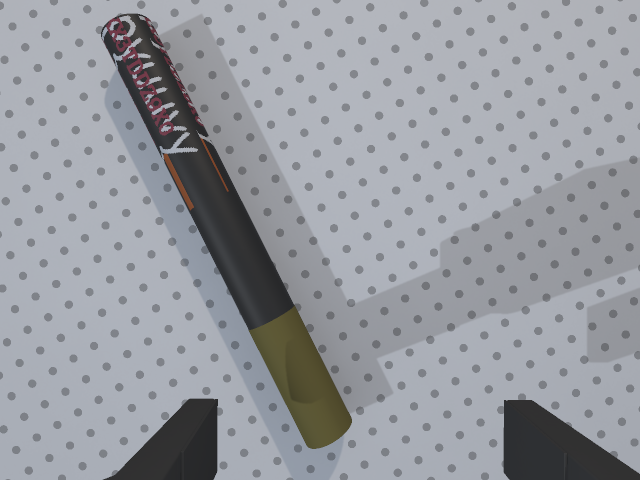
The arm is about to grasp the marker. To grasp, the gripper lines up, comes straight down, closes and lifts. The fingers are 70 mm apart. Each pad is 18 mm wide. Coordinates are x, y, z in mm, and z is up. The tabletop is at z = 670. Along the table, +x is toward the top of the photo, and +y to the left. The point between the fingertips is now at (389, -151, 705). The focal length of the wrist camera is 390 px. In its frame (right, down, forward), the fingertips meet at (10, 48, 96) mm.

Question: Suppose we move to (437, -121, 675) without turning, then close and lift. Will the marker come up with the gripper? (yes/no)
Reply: yes

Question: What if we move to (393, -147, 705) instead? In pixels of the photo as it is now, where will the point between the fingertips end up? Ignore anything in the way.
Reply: (344, 420)

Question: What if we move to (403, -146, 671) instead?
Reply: (334, 344)

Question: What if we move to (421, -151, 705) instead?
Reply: (360, 307)

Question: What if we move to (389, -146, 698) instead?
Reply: (340, 422)
